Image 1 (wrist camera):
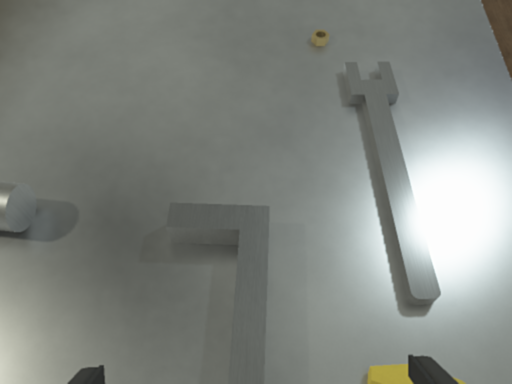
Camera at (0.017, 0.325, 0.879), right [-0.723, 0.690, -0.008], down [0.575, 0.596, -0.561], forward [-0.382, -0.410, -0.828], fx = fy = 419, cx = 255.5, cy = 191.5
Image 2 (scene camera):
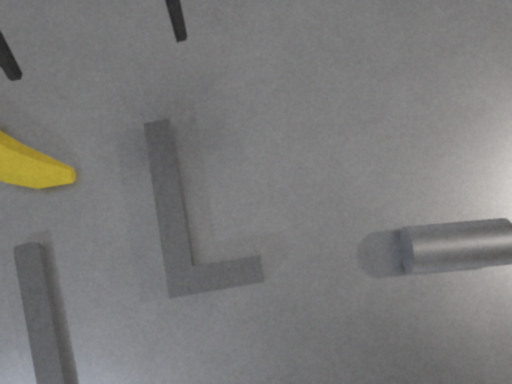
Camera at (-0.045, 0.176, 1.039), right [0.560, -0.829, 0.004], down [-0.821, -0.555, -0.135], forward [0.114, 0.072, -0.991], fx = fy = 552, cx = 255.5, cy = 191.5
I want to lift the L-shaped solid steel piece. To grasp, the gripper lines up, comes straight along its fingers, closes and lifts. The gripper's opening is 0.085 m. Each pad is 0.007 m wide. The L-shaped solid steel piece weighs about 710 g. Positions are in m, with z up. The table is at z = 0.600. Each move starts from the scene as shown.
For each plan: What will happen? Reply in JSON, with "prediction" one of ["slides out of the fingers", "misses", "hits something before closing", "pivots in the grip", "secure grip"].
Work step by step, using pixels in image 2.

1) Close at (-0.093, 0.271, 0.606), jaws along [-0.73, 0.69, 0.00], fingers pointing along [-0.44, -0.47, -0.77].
Open fingertips: (65, 260) and (172, 237)
Their height above the table: 0.006 m
Way in: a finger hits the L-shaped solid steel piece at (164, 212).
Answer: {"prediction": "hits something before closing"}

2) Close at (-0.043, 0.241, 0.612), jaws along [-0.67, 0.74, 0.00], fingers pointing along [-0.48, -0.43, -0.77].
Open fingertips: (130, 224) and (239, 210)
Their height above the table: 0.012 m
Way in: clear.
The fingers overlap it by 0.018 m from their tips.
Width at the pads: 0.020 m
Once gripped, the pads press on it head-on.
Weight: about 710 g
Center of mass: (187, 226)
The pads can hold that.
Answer: {"prediction": "secure grip"}

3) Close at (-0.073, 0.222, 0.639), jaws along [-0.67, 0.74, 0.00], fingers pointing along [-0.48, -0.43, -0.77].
Open fingertips: (119, 271) and (236, 255)
Their height above the table: 0.039 m
Way in: clear.
Between the pads: nothing. They close 0.017 m short of it.
Answer: {"prediction": "misses"}

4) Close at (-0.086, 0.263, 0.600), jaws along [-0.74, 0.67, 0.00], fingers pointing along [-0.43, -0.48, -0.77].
Open fingertips: (80, 261) and (185, 235)
Their height above the table: 0.000 m
Way in: a finger hits the L-shaped solid steel piece at (175, 203).
Answer: {"prediction": "hits something before closing"}

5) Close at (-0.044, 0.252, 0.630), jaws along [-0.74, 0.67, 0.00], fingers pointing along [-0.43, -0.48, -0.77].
Open fingertips: (113, 220) and (224, 193)
Their height above the table: 0.030 m
Way in: clear.
Between the pads: nothing. They close 0.005 m short of it.
Answer: {"prediction": "misses"}

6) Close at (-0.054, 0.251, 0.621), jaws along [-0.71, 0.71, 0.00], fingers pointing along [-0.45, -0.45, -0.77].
Open fingertips: (109, 231) and (219, 209)
Their height above the table: 0.021 m
Way in: clear.
The fingers overlap it by 0.007 m from their tips.
Width at the pads: 0.020 m
Once gripped, the pads press on it head-on.
Weight: about 710 g
Center of mass: (187, 226)
The pads can hold that.
Answer: {"prediction": "secure grip"}
